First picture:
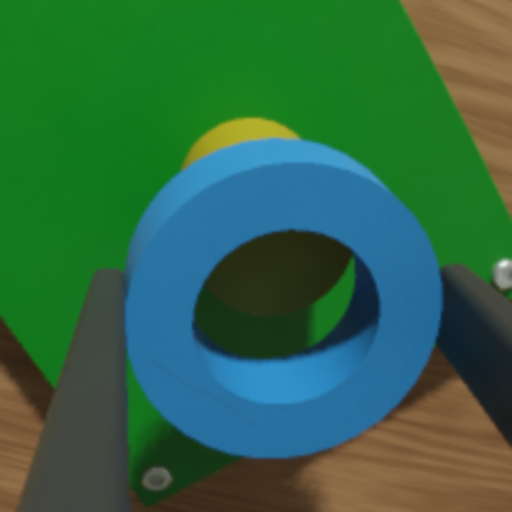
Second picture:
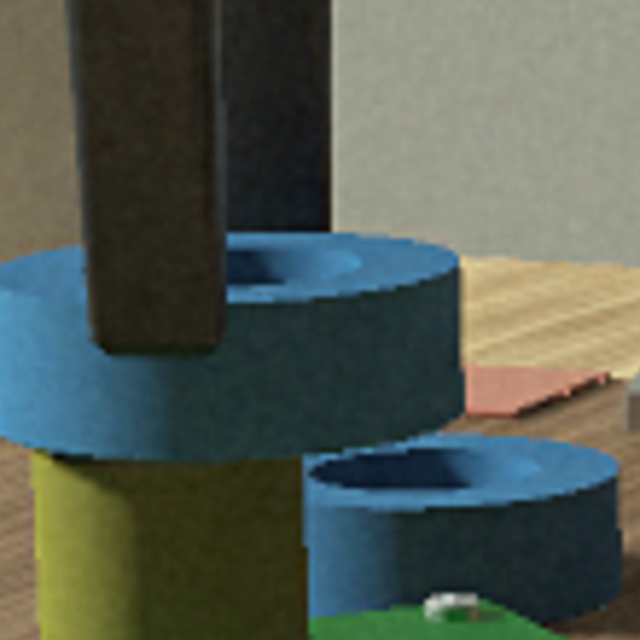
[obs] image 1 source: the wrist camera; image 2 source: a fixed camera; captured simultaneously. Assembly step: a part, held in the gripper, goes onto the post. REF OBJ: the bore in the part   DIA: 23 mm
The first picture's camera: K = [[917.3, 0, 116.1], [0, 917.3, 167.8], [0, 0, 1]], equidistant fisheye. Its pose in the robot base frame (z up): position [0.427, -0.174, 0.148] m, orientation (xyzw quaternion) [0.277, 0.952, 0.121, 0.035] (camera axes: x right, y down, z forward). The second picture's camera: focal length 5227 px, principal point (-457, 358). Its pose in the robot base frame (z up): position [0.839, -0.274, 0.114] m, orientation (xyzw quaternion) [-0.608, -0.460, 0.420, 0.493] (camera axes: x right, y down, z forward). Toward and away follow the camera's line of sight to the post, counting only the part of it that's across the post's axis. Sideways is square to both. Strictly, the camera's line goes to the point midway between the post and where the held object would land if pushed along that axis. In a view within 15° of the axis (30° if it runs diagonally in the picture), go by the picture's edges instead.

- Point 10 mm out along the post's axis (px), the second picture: (162, 325)
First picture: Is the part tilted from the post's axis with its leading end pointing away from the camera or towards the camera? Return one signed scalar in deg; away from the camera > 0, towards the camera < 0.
0.0
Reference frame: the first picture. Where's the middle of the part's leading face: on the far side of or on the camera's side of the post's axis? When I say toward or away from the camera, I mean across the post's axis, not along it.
Far side
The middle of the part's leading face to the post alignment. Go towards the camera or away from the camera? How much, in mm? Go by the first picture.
Towards, 5 mm
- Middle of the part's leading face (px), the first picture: (271, 281)
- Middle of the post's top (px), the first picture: (274, 238)
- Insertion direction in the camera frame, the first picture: [0.00, -0.25, 0.97]
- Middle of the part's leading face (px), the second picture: (227, 418)
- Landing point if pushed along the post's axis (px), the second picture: (228, 445)
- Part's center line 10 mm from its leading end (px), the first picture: (283, 311)
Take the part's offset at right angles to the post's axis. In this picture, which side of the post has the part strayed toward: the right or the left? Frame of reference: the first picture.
It has strayed toward the left.
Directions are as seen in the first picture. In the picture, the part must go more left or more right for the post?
More right
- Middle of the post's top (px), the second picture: (167, 443)
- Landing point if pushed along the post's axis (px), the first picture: (268, 275)
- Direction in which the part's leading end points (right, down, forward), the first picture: [0.00, -0.25, 0.97]
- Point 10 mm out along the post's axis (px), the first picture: (287, 264)
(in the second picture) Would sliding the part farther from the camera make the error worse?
No
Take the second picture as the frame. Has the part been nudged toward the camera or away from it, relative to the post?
Toward it
